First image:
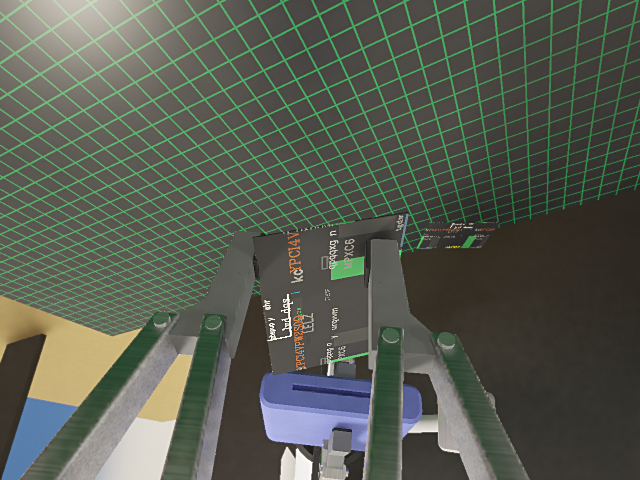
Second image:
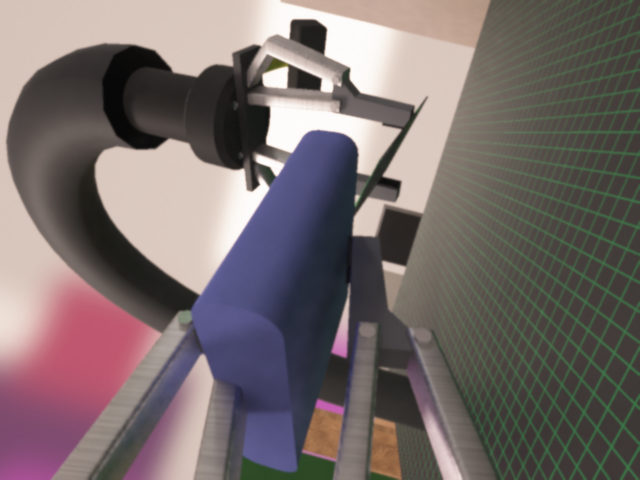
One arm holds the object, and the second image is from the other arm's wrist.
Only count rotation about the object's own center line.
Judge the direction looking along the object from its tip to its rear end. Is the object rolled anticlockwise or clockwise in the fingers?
Clockwise

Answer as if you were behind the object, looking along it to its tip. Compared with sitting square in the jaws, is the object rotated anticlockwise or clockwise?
Anticlockwise

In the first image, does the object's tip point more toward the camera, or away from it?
Away

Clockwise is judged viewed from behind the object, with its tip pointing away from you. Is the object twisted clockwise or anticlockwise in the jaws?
Anticlockwise
